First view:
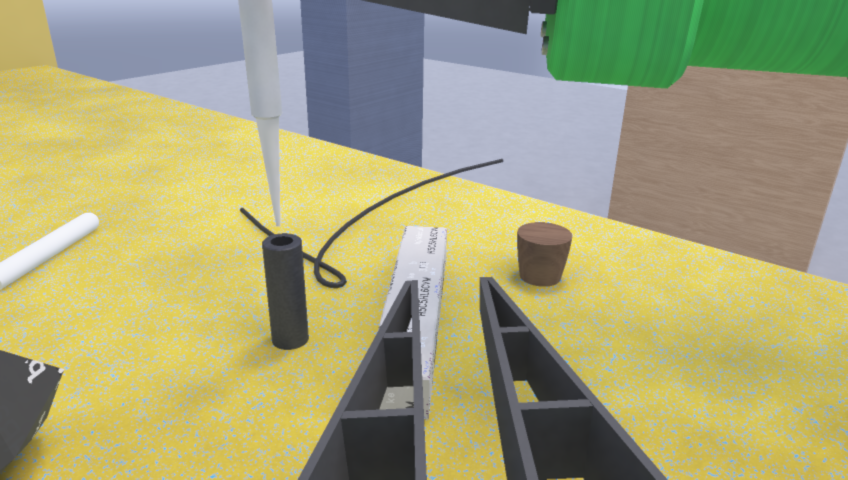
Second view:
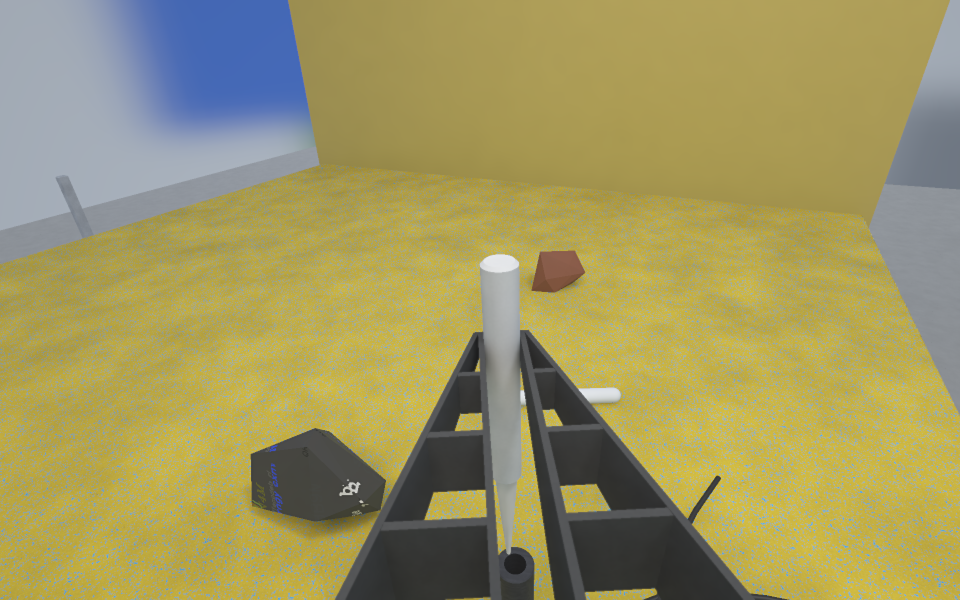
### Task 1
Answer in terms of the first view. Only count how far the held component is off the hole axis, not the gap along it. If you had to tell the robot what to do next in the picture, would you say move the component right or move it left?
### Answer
I'd say move it right.
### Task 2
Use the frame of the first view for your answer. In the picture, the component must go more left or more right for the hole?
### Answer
More right
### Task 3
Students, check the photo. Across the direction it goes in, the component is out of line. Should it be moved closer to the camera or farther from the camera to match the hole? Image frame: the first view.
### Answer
Farther
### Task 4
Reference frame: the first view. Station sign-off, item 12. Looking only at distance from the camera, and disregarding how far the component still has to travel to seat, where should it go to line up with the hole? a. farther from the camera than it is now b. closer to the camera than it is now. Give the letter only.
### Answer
a
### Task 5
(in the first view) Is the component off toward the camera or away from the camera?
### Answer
toward the camera
